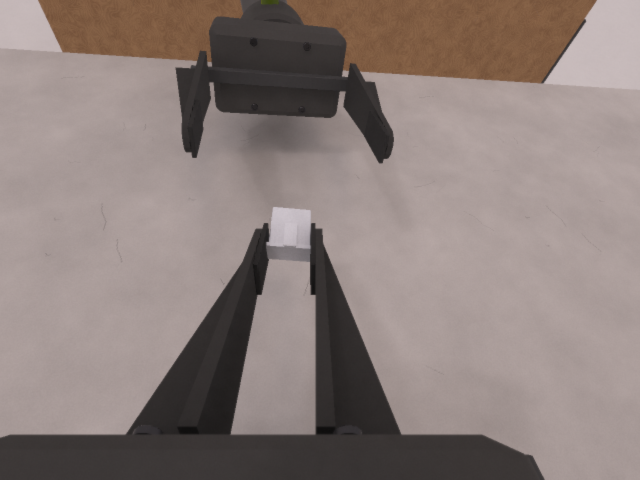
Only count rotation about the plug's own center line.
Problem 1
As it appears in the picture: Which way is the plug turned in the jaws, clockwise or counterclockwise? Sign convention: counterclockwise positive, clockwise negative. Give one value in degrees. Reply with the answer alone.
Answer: -7

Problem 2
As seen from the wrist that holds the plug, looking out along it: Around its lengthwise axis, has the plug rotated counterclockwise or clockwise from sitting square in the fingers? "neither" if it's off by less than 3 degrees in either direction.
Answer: clockwise

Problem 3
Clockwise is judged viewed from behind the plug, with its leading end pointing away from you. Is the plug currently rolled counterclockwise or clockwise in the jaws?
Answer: clockwise

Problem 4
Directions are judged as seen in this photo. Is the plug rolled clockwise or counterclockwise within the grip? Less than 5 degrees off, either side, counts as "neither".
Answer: clockwise
